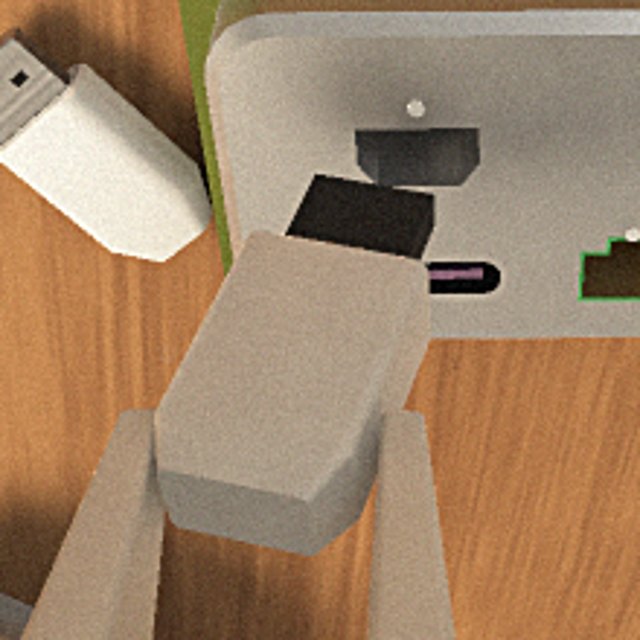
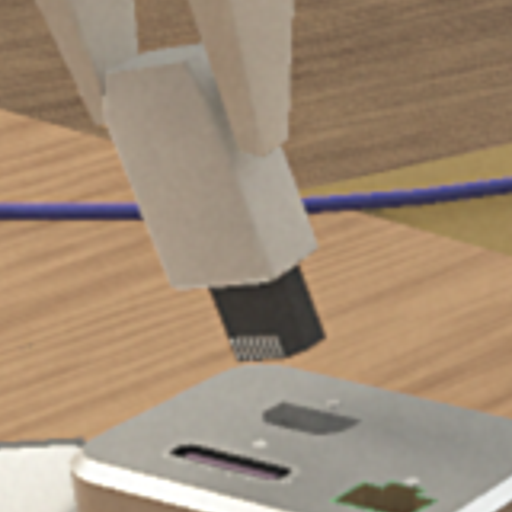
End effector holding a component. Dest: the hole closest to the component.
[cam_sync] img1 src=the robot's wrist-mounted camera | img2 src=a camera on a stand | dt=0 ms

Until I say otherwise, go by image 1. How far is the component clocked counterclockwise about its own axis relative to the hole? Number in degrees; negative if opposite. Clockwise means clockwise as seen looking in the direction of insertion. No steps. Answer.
-1
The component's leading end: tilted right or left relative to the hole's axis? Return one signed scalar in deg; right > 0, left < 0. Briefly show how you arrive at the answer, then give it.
Leading end at (377, 207)
30 mm back along its center line: (292, 393)
If it were straight, that would be at (367, 379)
The difference has a component of 75.2 px left
At about 9.7 px/mm, that's 75.2 / 9.7 = 7.8 mm
Its tail end leans asin(7.8 / 30) = 15° that way, so its leading end points right
Final answer: 15
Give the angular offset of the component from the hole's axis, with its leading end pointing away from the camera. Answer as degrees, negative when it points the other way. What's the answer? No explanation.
-7
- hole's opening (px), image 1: (418, 158)
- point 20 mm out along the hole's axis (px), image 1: (415, 258)
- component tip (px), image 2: (277, 351)
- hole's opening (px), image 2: (306, 420)
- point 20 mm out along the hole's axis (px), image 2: (297, 296)
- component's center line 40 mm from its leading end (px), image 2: (179, 98)
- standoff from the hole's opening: 10.2 mm
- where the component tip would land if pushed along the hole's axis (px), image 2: (281, 413)
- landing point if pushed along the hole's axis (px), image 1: (380, 157)
